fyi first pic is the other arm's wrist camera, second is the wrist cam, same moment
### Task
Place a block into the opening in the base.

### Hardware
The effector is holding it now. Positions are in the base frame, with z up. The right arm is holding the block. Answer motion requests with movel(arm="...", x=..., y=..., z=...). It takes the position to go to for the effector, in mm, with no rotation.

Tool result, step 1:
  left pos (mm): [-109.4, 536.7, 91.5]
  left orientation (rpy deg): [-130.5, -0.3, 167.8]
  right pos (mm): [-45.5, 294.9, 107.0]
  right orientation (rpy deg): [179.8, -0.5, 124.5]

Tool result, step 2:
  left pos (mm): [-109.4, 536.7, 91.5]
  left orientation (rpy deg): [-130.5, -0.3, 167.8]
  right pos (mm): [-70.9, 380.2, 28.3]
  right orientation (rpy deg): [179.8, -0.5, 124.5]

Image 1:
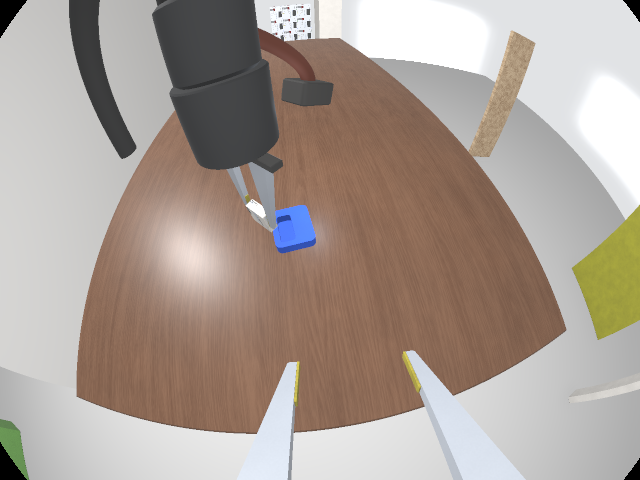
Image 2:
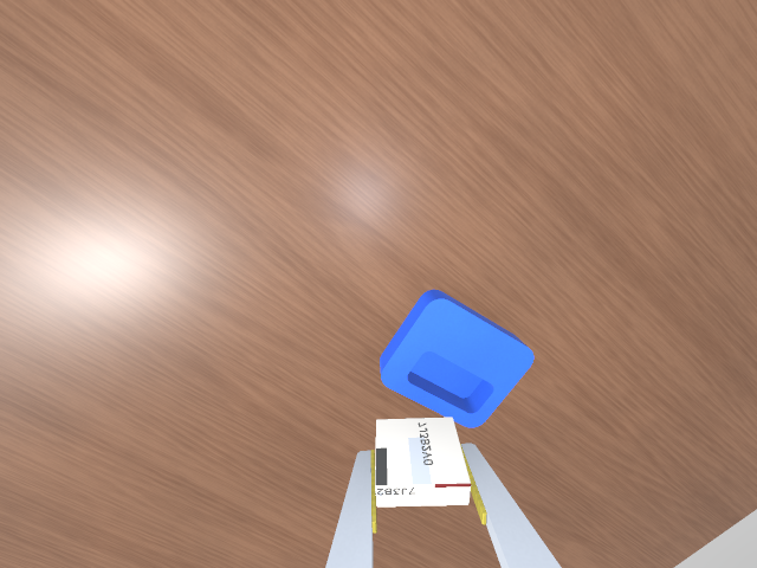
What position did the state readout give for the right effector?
[-70.9, 380.2, 28.3]
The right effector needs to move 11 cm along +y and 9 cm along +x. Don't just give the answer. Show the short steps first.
Now at [-70.9, 380.2, 28.3]
Move by [90.0, 110.0, 0.0]
x: -70.9 + 90.0 = 19.1
y: 380.2 + 110.0 = 490.2
z: 28.3 + 0.0 = 28.3
Answer: movel(arm="right", x=19.1, y=490.2, z=28.3)
